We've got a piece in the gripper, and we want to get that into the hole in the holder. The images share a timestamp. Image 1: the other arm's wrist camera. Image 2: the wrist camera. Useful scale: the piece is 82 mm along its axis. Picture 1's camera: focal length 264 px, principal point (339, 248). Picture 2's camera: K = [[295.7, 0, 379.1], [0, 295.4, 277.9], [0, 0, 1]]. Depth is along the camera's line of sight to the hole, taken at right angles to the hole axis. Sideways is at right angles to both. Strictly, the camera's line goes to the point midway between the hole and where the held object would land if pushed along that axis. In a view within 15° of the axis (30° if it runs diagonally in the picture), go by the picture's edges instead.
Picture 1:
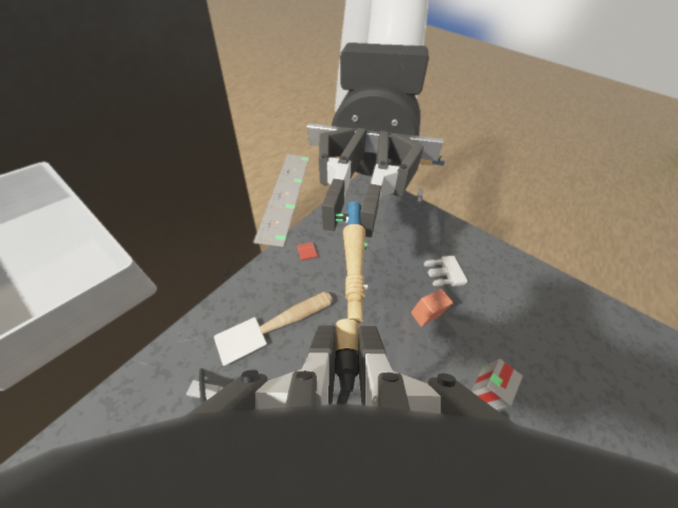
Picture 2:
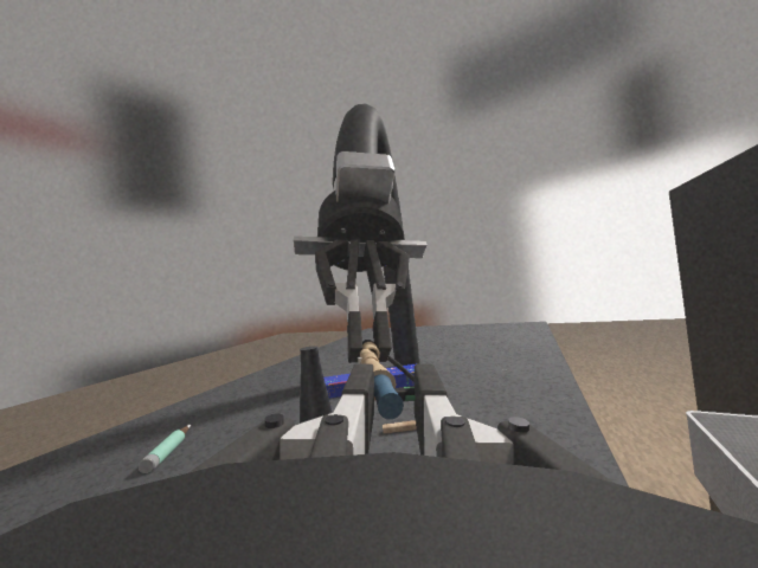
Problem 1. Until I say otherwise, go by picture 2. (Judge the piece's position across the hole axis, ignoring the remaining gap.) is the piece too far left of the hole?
yes
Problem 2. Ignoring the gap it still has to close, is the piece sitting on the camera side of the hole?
Yes
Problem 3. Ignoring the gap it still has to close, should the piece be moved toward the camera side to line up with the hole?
No
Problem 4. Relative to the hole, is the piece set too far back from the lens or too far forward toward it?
Too far forward toward the lens, 2.5 mm.
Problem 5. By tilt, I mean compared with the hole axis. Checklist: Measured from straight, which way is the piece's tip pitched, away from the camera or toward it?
The tip is pitched 2° away from the camera.
